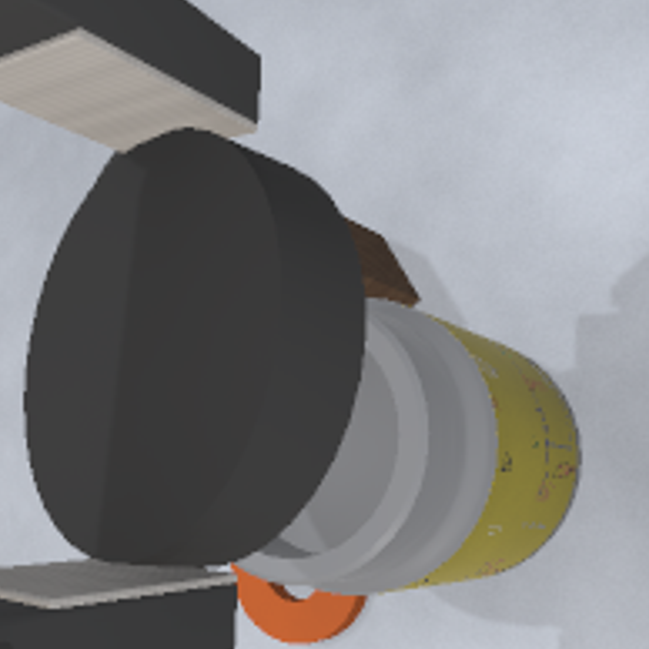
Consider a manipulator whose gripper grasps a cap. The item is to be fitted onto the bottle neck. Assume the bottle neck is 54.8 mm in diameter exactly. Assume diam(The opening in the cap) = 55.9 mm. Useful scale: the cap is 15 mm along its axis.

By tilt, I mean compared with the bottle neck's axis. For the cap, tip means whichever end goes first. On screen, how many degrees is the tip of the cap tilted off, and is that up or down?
1.9°, down
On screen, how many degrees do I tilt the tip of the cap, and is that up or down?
1.9°, up
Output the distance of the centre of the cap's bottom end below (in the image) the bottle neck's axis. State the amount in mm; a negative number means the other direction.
-10.0
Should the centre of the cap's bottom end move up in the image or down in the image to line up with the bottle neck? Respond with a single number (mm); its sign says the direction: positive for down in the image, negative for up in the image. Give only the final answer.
+10.0
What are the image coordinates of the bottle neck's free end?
x=287, y=438
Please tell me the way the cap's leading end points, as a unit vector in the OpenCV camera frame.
[0.79, 0.13, 0.60]
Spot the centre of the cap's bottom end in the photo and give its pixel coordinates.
x=210, y=364
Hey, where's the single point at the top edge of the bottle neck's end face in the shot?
x=311, y=299
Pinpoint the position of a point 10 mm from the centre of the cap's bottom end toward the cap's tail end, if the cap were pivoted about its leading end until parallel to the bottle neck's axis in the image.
x=166, y=355
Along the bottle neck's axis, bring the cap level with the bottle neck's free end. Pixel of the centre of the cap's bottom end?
x=339, y=391
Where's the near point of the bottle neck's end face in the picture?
x=417, y=462
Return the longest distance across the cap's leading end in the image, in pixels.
412 px
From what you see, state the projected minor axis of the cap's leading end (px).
256 px
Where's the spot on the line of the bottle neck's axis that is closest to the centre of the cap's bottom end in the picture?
x=152, y=422
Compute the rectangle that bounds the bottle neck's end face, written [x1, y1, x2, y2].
[179, 299, 419, 579]
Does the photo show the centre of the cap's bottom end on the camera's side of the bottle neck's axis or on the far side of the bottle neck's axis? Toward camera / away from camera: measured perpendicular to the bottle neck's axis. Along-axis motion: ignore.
camera's side
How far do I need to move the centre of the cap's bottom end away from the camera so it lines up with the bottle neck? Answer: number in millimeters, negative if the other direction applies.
+9.3
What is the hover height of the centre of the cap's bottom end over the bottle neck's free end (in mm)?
38.5 mm
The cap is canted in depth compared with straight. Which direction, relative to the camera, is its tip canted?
Toward the camera
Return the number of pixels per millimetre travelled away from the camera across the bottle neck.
4.5
